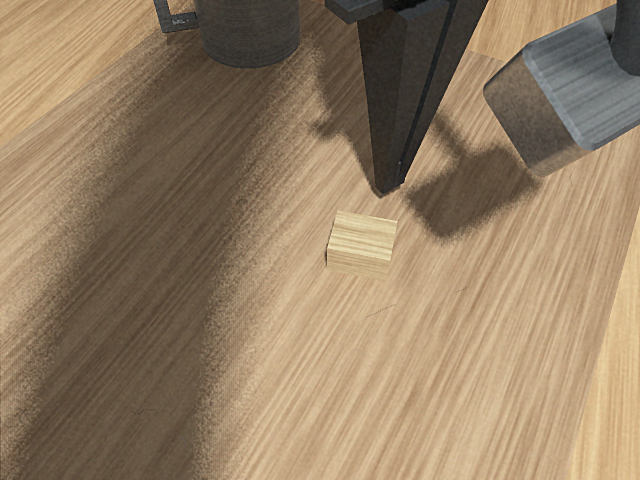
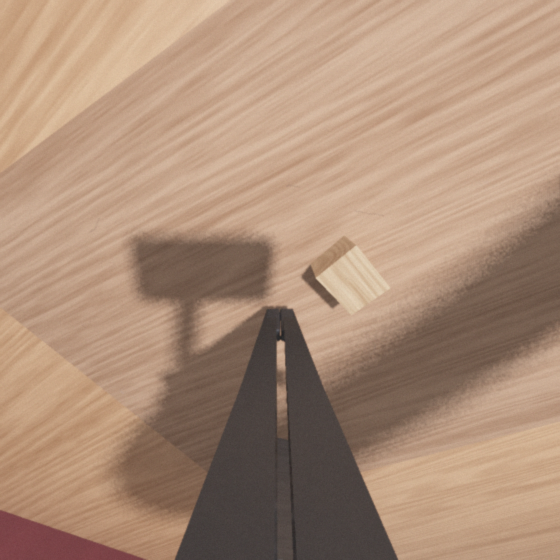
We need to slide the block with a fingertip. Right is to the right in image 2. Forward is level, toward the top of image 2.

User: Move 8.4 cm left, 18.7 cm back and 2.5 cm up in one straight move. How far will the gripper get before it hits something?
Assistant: All the way

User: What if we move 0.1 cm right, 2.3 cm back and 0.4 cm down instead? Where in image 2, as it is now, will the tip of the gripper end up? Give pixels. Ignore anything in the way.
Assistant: (281, 338)
